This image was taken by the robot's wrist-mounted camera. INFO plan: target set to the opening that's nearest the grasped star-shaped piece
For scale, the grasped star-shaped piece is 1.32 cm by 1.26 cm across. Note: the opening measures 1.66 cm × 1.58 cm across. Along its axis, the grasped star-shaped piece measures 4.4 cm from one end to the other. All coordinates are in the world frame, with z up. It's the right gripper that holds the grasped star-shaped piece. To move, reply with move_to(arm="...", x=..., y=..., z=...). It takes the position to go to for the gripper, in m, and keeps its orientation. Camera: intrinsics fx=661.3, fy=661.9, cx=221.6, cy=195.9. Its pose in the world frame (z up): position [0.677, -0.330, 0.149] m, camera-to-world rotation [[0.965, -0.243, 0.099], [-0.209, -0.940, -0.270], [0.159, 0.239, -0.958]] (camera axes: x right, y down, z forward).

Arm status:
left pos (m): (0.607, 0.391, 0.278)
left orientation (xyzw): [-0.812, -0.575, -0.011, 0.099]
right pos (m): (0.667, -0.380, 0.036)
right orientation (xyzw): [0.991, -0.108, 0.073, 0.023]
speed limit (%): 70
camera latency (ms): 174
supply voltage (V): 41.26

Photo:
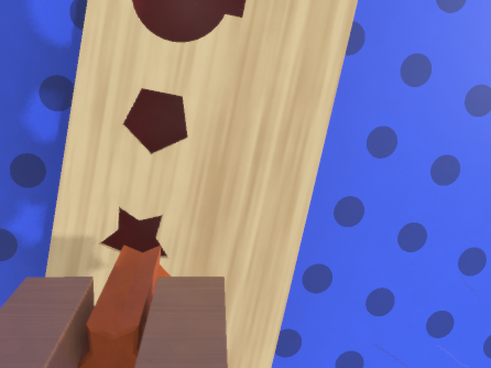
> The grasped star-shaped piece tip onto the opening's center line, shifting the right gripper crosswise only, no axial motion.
move_to(arm="right", x=0.665, y=-0.376, z=0.035)
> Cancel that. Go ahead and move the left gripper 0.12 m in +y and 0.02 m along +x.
move_to(arm="left", x=0.627, y=0.511, z=0.278)
